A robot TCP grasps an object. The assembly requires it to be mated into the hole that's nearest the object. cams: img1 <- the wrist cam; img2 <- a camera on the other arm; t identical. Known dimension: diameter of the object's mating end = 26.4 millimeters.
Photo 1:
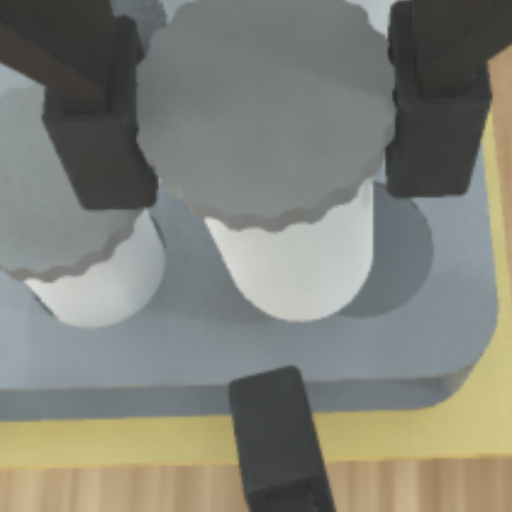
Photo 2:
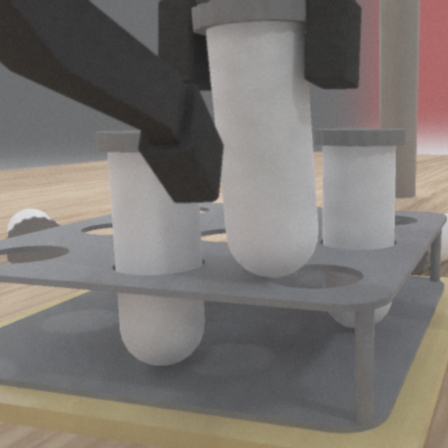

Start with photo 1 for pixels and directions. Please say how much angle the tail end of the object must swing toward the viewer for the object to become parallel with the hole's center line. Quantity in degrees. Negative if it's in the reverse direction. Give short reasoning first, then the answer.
Tip at (304, 269)
50 mm back along its center line: (280, 168)
If it were straight, that would be at (300, 161)
The difference has a component of 7.7 px toward the viewer
At about 6.31 px/mm, that's 7.7 / 6.31 = 1.2 mm
Its tail end leans asin(1.2 / 50) = 1° that way, so its tip points away from the viewer
=> -1
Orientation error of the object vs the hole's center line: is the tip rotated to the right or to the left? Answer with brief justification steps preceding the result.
Tip at (304, 269)
50 mm back along its center line: (280, 168)
If it were straight, that would be at (300, 161)
The difference has a component of 19.3 px to the left
At about 6.87 px/mm, that's 19.3 / 6.87 = 2.8 mm
Its tail end leans asin(2.8 / 50) = 3° that way, so its tip points to the right
=> right
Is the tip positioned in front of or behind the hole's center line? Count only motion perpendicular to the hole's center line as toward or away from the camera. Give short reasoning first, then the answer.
Photo 1: tip at (304, 269), hole at (359, 247)
Photo 2: tip at (276, 275), hole at (315, 275)
Let g be the gap along the axis, d the offset away from photo 1's camera, and s the offset to the right in photo 1
s ≈ -10.4 mm
In photo 1 it looks -5.3 mm out along the axis: 0.34 g + 0.94 d + 0.07 s = -5.3
In photo 2 it looks 0.2 mm out along the axis: 0.97 g + 0.23 d - 0.1 s = 0.2
Solving: g = 0.3 mm, d = -5.0 mm
=> in front
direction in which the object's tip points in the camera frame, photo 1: [0.15, 0.29, 0.95]
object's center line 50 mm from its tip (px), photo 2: (261, 100)
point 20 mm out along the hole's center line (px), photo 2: (315, 208)
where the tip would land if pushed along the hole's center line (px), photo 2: (276, 276)
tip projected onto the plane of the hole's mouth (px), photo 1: (304, 269)
